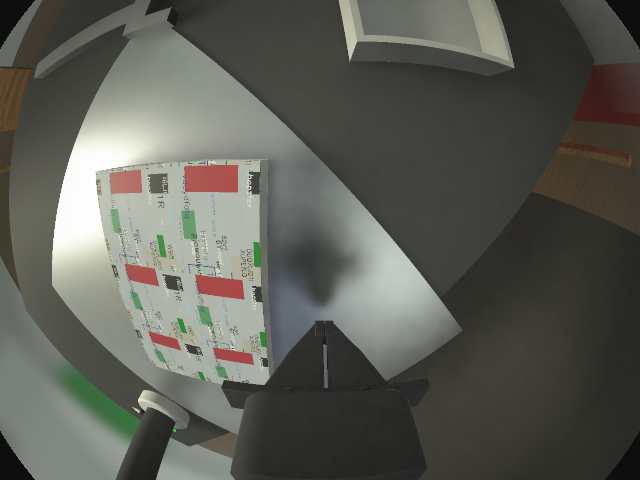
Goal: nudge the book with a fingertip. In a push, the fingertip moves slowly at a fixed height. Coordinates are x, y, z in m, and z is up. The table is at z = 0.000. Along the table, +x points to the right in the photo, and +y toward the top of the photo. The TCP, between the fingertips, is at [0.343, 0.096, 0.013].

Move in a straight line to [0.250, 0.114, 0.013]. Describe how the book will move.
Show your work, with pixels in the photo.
The push goes from [324, 325] to [194, 299].
In the photo, it goes mostly left.
The center of mass is at [184, 295].
The push's line passes through the center of mass.
Pushing left, through the center of mass, slides it with almost no turn.
Answer: It slides along with almost no turn.

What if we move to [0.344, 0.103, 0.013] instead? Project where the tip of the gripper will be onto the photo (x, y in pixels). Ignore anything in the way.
[325, 317]

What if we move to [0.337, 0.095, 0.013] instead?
[315, 325]
